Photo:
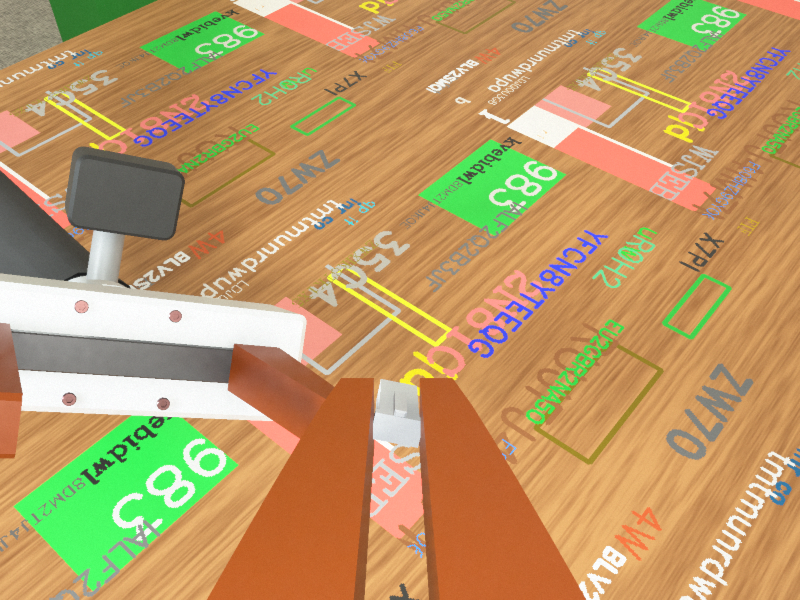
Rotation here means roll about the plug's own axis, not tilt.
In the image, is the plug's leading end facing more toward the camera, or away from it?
Away

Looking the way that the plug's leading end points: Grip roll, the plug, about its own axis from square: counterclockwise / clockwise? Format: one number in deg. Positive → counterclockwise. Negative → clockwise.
-12

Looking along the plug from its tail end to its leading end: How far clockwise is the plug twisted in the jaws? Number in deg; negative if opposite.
12

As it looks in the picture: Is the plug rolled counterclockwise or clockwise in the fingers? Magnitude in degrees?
12° clockwise
